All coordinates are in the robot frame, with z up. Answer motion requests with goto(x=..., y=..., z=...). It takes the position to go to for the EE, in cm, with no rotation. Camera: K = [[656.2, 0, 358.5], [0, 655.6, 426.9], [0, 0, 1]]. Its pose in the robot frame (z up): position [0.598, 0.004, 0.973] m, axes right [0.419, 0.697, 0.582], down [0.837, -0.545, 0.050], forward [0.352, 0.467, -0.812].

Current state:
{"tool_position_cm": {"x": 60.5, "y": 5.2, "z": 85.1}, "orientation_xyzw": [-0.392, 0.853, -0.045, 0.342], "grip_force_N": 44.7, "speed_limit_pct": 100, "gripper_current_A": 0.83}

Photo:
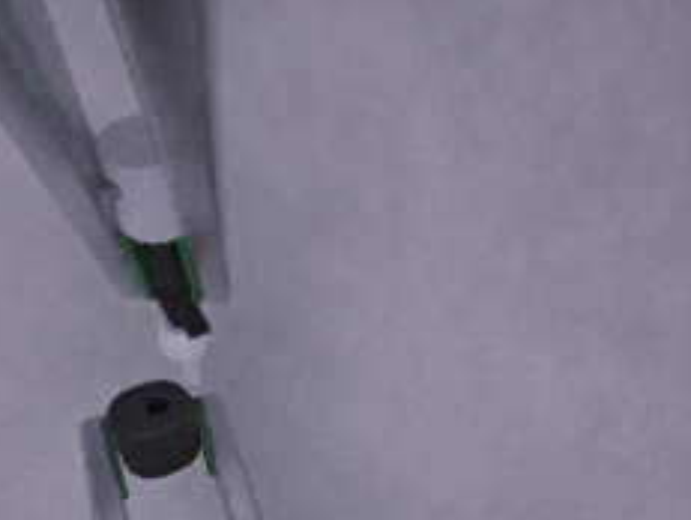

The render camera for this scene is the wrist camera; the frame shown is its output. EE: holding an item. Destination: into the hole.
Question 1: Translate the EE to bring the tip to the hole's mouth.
goto(x=60.7, y=4.2, z=84.9)
